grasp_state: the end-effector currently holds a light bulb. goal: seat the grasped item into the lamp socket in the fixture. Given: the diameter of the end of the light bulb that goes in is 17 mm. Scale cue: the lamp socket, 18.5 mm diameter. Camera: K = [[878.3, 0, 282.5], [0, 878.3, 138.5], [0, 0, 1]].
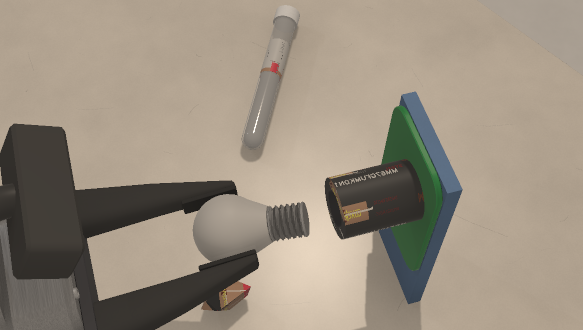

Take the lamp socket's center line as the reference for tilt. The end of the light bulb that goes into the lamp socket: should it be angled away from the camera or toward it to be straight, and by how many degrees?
Away from the camera, 20°
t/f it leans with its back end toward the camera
false
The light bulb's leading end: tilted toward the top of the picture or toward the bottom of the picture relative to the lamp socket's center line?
Down
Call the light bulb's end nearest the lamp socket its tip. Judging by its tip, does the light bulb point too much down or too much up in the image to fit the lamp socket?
down
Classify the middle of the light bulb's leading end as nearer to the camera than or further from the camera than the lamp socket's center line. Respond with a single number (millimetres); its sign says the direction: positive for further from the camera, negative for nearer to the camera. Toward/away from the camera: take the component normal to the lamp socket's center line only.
2.7
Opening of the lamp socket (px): (334, 208)
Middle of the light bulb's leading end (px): (306, 218)
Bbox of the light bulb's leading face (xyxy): [302, 202, 309, 235]
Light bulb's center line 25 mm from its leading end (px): (254, 226)
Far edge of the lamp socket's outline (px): (330, 209)
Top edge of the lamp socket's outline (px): (329, 189)
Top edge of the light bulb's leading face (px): (303, 202)
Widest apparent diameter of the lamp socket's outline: 40 px
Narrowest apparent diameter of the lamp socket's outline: 9 px
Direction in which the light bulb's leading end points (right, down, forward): [0.97, -0.15, -0.17]
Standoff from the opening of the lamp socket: 13.7 mm
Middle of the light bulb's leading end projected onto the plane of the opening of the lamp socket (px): (334, 211)
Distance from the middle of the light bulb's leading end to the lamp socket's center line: 3.1 mm
